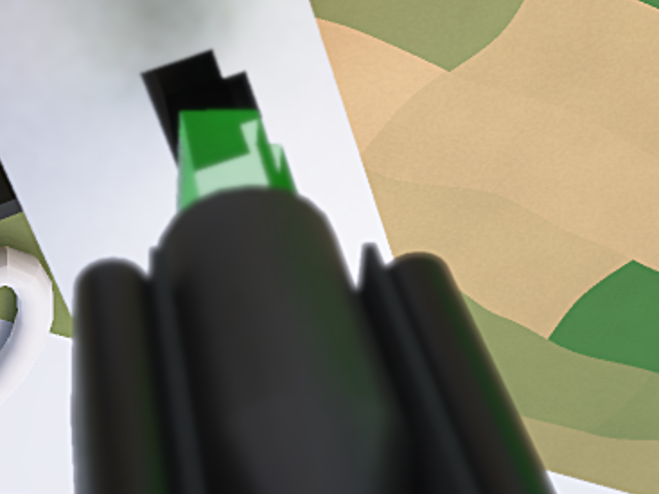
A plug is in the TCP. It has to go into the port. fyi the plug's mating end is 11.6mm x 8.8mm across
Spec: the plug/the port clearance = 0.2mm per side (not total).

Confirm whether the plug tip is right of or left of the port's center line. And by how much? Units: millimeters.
right, 0.6 mm
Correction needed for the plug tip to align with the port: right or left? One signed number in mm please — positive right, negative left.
-0.6
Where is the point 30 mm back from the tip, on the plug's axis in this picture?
[280, 430]
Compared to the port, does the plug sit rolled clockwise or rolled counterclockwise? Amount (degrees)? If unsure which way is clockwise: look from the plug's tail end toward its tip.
clockwise, 21 deg
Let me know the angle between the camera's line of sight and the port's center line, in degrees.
32 deg
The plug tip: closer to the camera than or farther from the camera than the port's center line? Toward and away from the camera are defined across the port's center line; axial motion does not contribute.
closer
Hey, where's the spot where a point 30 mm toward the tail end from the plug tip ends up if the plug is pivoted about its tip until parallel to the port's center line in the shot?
[280, 430]
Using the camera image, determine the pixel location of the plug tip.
[215, 167]
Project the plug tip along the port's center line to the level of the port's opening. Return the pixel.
[200, 106]
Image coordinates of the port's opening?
[196, 113]
